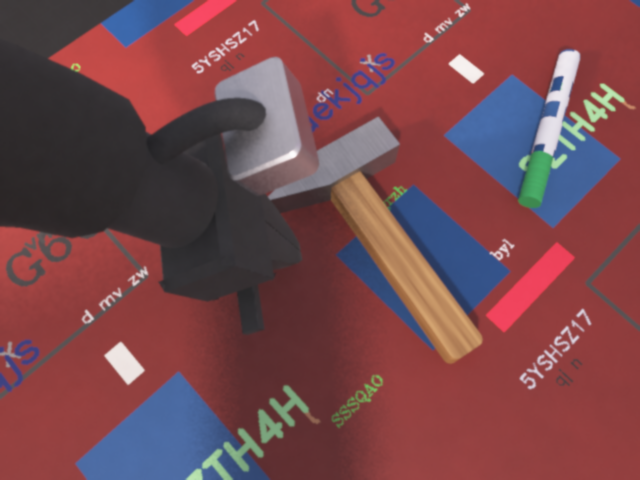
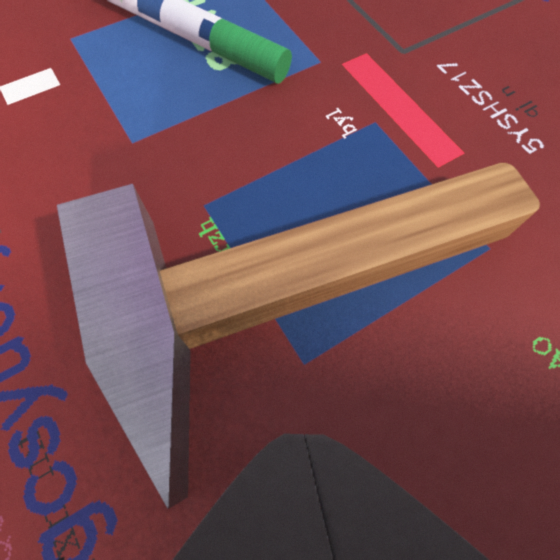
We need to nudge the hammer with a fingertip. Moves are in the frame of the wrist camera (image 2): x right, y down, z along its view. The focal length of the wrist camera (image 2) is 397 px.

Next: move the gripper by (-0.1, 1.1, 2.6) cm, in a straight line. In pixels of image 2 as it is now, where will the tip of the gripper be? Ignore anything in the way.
(298, 442)

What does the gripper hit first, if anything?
The table

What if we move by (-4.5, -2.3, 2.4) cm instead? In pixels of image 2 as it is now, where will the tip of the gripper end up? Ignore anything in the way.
(180, 353)
